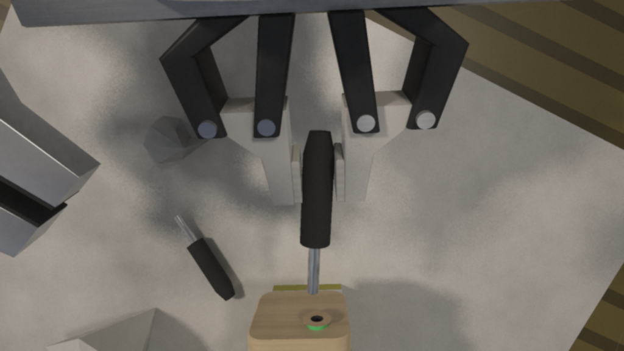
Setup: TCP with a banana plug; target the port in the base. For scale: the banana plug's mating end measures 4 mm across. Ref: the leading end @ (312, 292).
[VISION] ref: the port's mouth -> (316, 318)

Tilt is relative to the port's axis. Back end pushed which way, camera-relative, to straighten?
Away from the camera.
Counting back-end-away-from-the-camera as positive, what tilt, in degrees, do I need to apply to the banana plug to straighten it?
6 degrees
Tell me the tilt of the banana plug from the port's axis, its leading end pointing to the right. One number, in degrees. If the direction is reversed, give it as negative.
-4
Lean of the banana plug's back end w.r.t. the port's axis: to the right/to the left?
right
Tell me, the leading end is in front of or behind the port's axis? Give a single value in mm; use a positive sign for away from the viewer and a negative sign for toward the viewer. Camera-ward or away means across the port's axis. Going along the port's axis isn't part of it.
+0.6
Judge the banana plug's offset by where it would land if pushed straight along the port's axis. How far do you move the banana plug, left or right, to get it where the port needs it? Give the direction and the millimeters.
1.2 mm right
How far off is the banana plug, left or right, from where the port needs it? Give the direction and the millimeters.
1.2 mm left
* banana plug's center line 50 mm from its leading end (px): (319, 143)
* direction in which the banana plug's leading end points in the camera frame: [-0.04, 0.97, 0.22]
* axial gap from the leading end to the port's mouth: 8.9 mm
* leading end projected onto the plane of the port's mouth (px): (313, 317)
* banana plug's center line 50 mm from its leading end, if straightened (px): (308, 142)
